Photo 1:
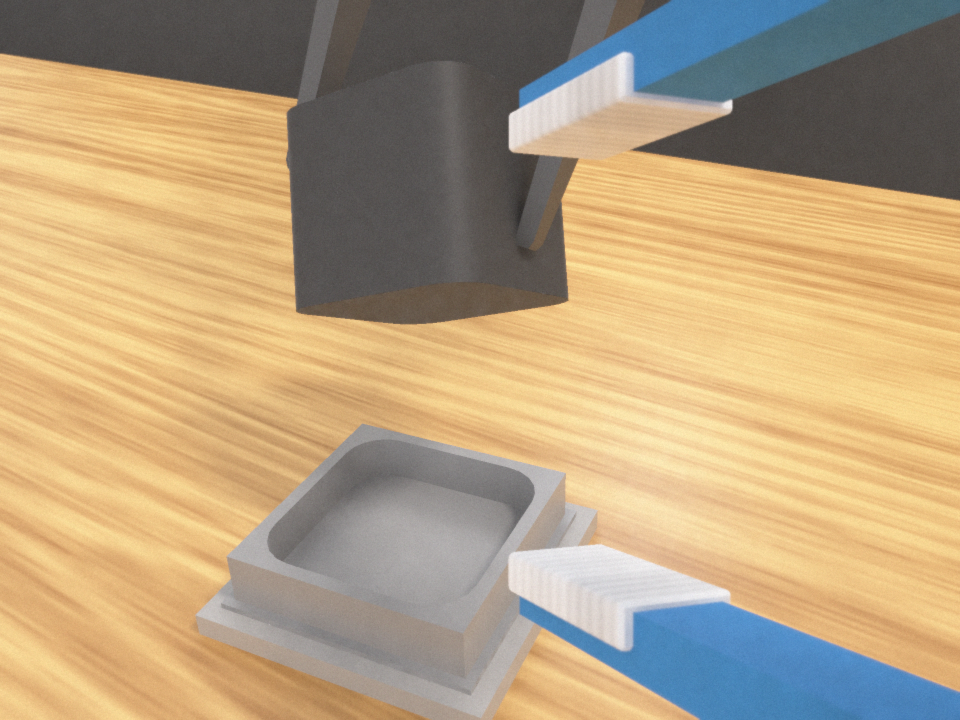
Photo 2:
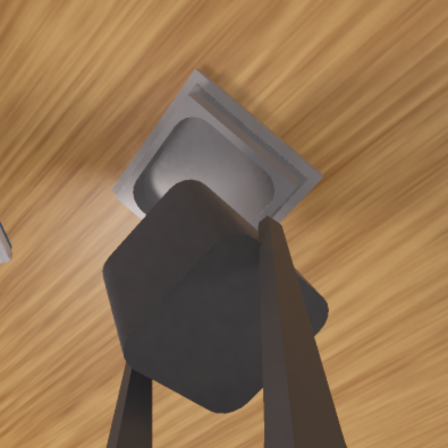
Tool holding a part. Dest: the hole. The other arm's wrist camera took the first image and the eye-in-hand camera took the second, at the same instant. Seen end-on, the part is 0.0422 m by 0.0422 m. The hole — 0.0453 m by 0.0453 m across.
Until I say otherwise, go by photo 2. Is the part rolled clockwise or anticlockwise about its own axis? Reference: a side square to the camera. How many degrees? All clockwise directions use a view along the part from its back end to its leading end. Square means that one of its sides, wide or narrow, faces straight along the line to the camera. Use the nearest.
19° anticlockwise
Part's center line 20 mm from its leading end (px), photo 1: [429, 205]
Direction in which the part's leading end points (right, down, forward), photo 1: [0.06, 0.99, -0.08]
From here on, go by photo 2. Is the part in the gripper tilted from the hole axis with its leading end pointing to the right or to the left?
Left
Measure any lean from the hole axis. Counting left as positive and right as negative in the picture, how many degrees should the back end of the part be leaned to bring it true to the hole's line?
34°
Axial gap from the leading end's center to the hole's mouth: 41.5 mm
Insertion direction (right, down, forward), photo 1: [0.03, 0.87, 0.49]
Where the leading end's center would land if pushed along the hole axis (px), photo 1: [445, 480]
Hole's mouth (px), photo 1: [404, 512]
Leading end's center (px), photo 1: [435, 306]
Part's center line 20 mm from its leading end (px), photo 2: [209, 294]
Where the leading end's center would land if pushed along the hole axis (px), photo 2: [222, 219]
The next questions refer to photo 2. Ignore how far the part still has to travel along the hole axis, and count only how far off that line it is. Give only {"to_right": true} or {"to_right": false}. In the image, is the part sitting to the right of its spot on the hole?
{"to_right": true}
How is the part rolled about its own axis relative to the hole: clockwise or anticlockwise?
Clockwise
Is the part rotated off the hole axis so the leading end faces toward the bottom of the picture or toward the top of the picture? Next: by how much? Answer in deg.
5° up
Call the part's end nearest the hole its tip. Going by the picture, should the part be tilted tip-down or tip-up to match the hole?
tip-down
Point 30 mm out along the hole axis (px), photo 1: [394, 387]
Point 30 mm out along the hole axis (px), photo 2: [173, 216]
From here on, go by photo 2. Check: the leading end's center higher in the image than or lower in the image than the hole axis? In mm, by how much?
10.1 mm lower
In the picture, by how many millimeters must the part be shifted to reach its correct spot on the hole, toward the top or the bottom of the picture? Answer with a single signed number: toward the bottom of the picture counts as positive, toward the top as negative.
-10.1 mm
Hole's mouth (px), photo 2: [200, 192]
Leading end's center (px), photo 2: [189, 261]
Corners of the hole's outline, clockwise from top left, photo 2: [189, 106], [285, 188], [210, 269], [124, 196]
